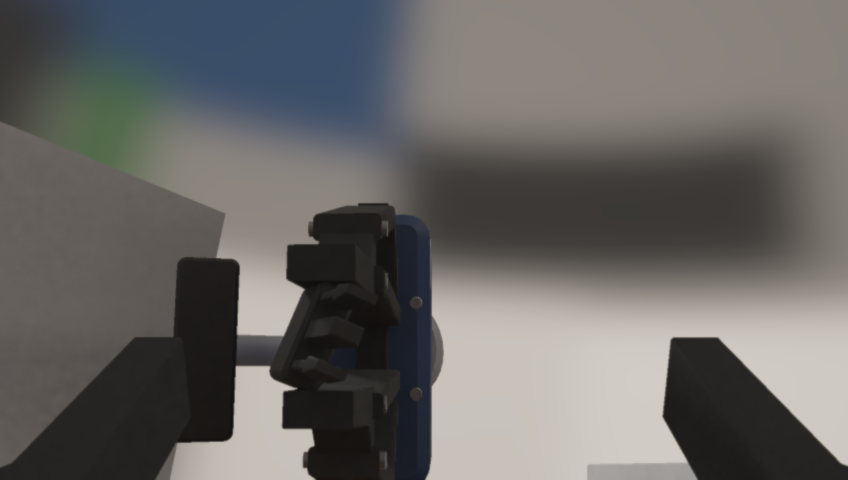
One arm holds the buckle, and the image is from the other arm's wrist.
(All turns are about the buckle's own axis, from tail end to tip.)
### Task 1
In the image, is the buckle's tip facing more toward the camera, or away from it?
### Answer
Toward

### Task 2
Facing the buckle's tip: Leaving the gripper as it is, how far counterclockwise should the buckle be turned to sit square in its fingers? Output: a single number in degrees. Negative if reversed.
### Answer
21.8

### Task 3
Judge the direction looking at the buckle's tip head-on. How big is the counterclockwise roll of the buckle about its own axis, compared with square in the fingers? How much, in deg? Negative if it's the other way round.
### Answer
-21.8

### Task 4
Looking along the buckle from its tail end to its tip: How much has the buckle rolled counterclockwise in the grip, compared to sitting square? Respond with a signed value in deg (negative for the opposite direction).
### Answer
21.8

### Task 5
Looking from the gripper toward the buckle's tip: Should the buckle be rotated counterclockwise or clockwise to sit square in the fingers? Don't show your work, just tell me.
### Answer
Clockwise
